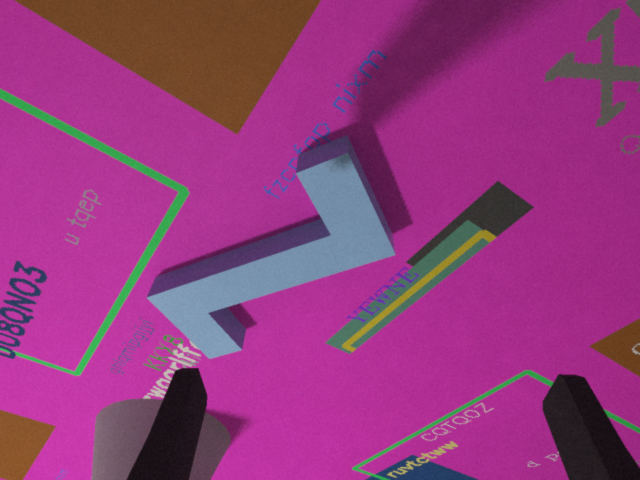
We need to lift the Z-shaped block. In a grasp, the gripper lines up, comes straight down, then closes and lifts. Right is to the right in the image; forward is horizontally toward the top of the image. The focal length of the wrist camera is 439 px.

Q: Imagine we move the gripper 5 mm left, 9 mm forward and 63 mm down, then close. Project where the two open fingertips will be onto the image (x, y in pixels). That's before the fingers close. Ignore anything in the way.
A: (226, 201) and (471, 202)

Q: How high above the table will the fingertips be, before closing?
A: 7 mm

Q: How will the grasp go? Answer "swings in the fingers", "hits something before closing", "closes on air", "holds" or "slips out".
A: holds

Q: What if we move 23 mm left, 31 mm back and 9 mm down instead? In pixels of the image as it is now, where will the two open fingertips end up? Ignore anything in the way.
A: (152, 413) and (425, 419)

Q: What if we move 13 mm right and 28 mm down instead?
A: (272, 295) and (560, 299)

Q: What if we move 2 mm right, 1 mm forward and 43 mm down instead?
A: (241, 259) and (505, 262)

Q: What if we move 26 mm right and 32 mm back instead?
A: (312, 448) and (604, 455)
